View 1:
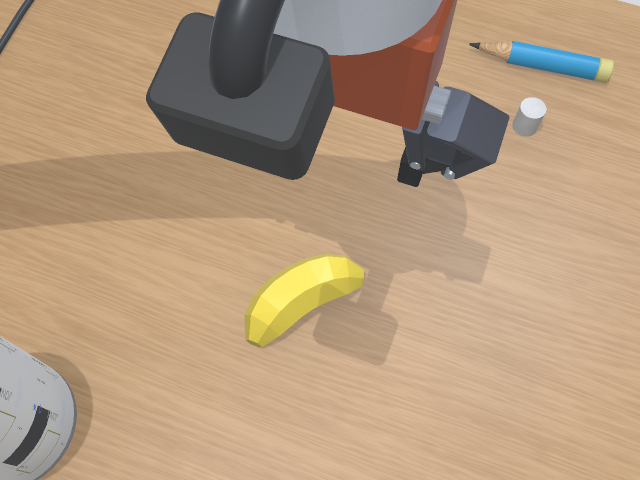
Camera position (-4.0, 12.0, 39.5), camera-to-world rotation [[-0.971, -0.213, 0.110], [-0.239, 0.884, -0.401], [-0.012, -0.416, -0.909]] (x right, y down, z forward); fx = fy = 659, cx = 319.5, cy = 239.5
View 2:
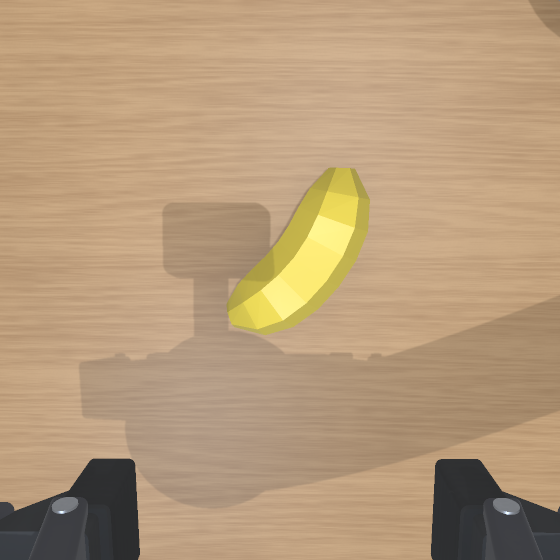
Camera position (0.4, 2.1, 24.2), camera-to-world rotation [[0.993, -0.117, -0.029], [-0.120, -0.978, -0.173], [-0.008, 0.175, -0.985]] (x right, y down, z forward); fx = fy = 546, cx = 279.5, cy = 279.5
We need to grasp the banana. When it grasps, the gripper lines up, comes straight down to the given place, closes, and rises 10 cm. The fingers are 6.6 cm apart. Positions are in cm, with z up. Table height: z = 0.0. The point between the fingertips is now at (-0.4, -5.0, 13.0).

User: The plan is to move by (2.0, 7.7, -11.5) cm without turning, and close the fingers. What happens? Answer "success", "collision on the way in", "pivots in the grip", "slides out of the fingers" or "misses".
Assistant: slides out of the fingers

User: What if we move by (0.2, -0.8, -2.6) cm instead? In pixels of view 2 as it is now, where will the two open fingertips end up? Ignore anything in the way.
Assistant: (174, 478) and (416, 478)

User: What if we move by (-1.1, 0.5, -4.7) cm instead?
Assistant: (141, 407) and (355, 407)

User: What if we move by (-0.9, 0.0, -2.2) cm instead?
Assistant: (124, 464) and (374, 464)
